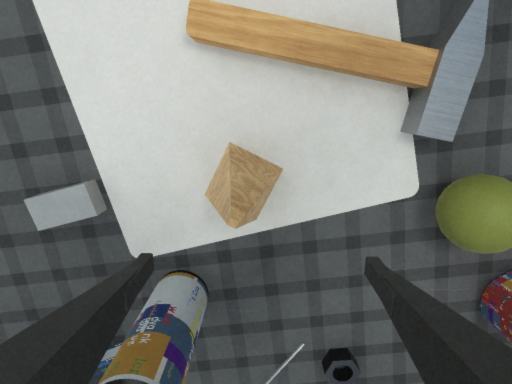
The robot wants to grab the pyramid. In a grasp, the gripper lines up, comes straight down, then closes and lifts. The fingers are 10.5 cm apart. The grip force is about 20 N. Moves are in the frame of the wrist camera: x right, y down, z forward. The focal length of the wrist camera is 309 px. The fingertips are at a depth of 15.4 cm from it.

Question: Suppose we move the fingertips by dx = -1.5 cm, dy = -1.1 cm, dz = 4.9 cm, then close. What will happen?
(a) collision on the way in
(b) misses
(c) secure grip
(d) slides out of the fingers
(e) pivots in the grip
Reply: d
